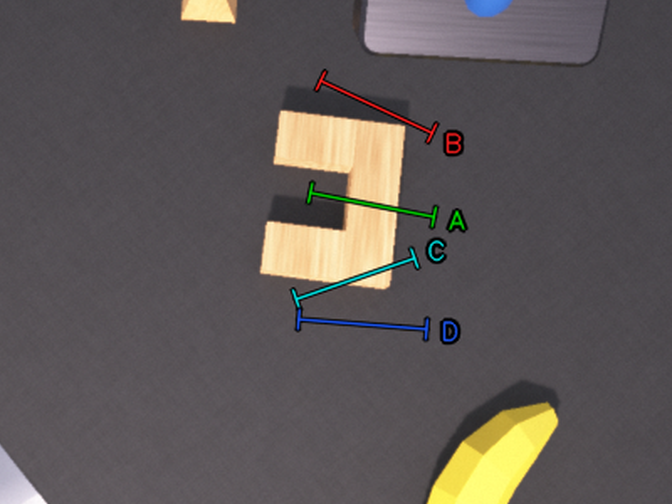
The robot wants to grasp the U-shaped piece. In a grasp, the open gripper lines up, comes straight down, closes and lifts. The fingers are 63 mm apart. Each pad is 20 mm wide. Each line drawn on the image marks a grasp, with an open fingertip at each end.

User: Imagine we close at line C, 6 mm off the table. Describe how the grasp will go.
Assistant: It slips out as the fingers close.
